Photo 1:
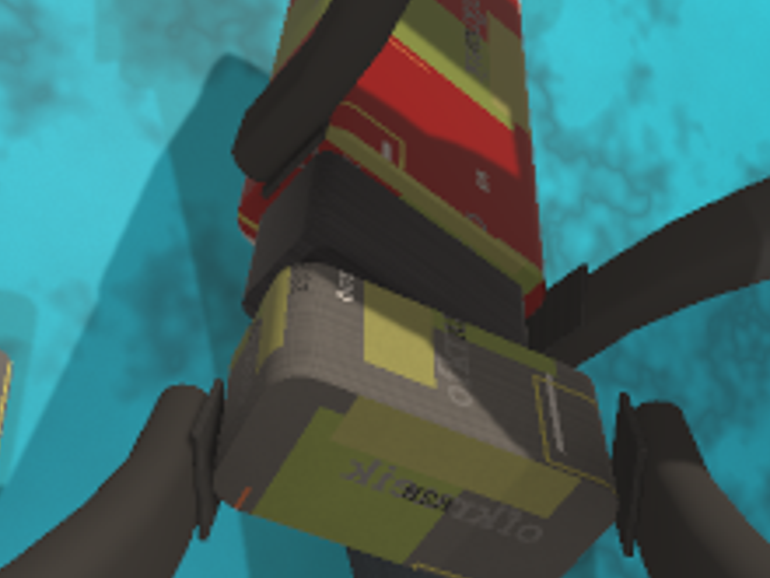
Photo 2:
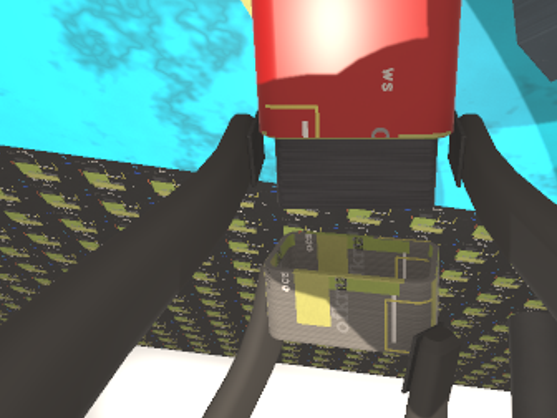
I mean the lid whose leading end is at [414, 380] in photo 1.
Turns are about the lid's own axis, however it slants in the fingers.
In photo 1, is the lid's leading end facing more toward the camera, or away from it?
Away
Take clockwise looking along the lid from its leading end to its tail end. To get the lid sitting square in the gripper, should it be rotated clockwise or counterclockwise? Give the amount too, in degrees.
Clockwise, 27°
